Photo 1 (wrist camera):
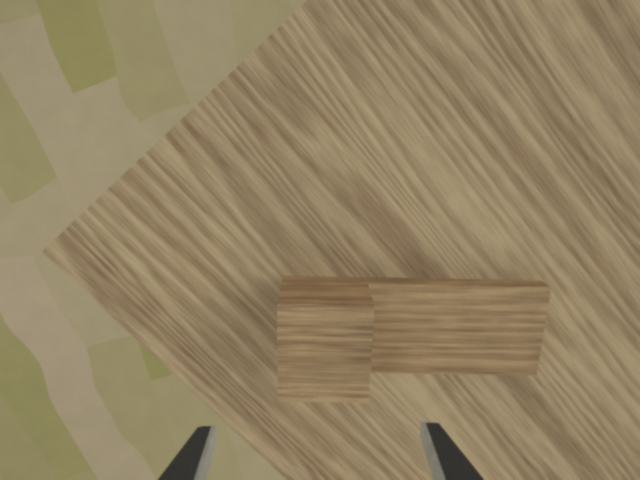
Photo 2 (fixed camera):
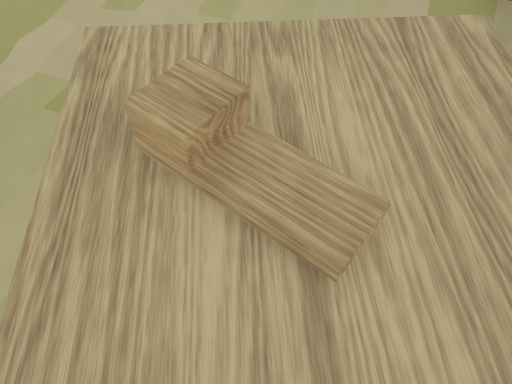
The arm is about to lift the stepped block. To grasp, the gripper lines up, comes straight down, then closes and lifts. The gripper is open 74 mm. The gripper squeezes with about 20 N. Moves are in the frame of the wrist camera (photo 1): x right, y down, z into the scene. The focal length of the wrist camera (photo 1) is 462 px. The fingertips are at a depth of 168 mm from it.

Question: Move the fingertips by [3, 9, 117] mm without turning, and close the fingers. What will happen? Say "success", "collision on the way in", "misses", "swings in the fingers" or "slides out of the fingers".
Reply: success
